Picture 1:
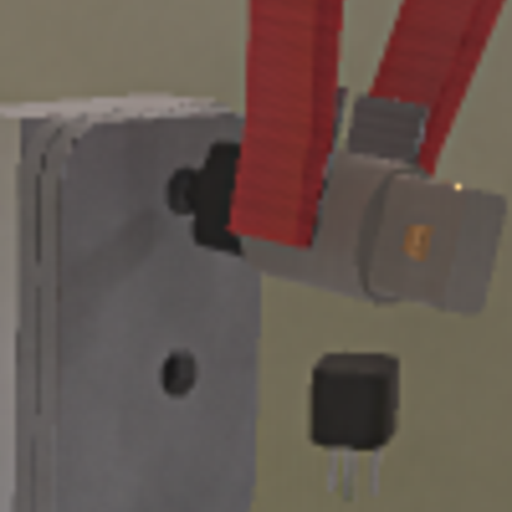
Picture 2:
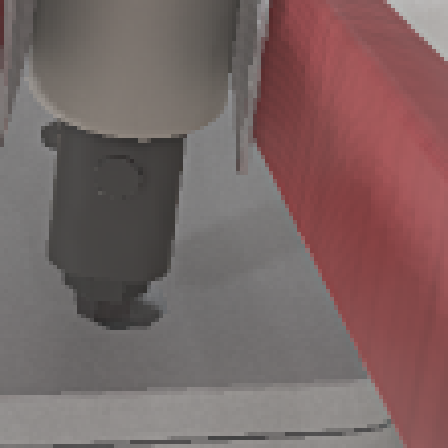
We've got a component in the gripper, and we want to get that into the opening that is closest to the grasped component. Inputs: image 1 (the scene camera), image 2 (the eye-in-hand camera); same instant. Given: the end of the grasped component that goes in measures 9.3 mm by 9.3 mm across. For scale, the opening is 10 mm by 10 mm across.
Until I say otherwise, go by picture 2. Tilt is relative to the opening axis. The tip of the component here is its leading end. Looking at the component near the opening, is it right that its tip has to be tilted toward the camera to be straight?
No
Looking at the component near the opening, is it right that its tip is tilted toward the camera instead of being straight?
Yes
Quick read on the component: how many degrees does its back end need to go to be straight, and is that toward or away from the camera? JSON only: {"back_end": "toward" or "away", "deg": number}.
{"back_end": "toward", "deg": 3.1}
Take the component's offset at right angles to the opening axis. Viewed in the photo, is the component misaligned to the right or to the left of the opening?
Left
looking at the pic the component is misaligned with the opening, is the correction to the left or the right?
to the right
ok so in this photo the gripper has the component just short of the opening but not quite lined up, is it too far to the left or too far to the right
too far to the left
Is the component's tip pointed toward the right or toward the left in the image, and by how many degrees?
Toward the left, 2.8°
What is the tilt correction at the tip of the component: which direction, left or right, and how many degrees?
Right, 2.8°
